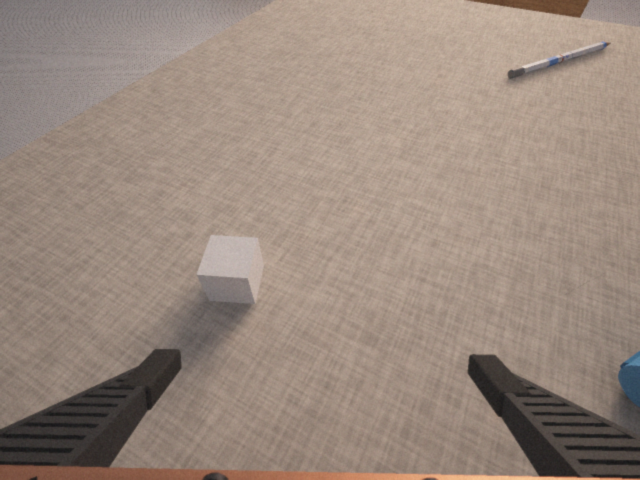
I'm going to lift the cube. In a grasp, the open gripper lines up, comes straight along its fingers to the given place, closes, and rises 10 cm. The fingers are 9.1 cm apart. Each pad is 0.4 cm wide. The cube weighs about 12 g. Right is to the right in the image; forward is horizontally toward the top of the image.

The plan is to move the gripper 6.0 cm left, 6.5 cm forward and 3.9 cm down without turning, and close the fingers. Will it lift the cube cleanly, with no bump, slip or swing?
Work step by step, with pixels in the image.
Open fingertips: (119, 264) and (293, 266)
Their height above the table: 0.9 cm
Way in: clear.
The fingers overlap it by 2.2 cm from their tips.
Width at the pads: 2.3 cm
Once gripped, the pads press on it head-on.
Weight: about 12 g
Center of mass: (233, 269)
The pads can hold that.
Answer: Yes

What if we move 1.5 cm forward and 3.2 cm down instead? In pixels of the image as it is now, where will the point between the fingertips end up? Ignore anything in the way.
(323, 355)

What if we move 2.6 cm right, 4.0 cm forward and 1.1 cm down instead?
(385, 274)

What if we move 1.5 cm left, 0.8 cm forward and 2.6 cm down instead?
(285, 365)

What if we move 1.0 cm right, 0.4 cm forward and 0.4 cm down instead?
(354, 354)
